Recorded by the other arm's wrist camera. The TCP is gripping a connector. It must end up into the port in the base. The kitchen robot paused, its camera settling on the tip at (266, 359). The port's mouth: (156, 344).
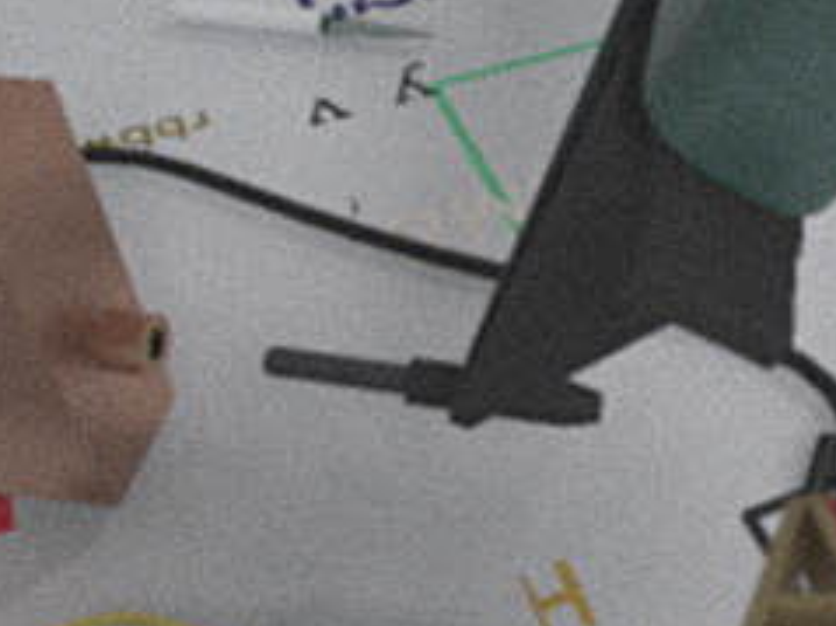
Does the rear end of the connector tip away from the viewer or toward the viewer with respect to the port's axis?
away
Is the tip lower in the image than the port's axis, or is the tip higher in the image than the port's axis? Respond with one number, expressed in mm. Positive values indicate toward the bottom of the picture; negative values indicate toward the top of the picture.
0.7
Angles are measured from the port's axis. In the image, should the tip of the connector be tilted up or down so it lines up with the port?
down
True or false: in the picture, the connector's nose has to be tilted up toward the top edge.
False
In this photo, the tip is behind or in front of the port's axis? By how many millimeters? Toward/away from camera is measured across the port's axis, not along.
behind, 1.7 mm
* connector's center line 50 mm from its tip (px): (507, 394)
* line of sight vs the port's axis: 64 degrees
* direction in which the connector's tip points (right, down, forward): [-0.99, -0.14, 0.07]
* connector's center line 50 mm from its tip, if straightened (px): (507, 384)
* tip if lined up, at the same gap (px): (263, 356)
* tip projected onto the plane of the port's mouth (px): (159, 348)
